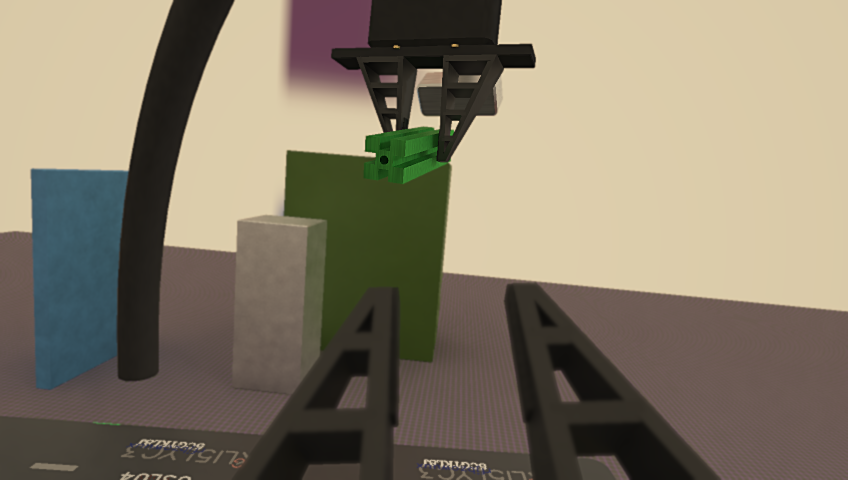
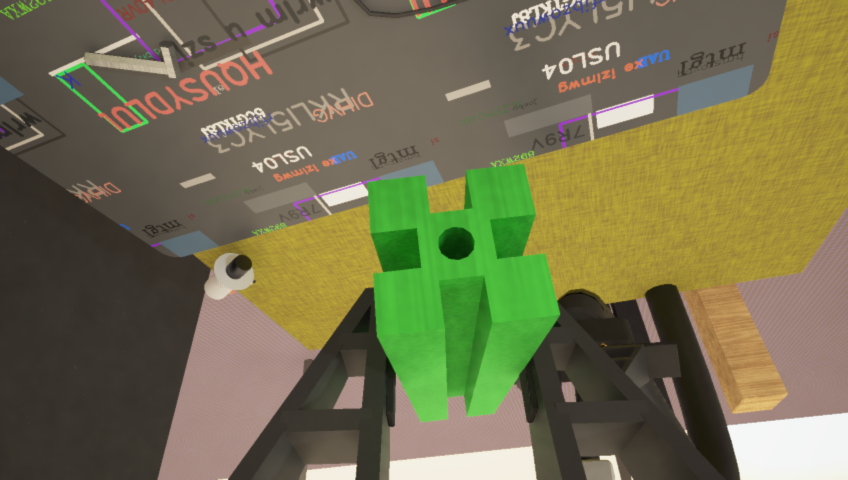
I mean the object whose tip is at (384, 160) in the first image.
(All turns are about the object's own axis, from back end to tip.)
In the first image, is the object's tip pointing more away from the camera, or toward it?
Toward
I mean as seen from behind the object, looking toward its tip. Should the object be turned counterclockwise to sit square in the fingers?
No
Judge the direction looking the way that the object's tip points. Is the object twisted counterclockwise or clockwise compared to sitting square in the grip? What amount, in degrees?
Counterclockwise, 4.5 deg
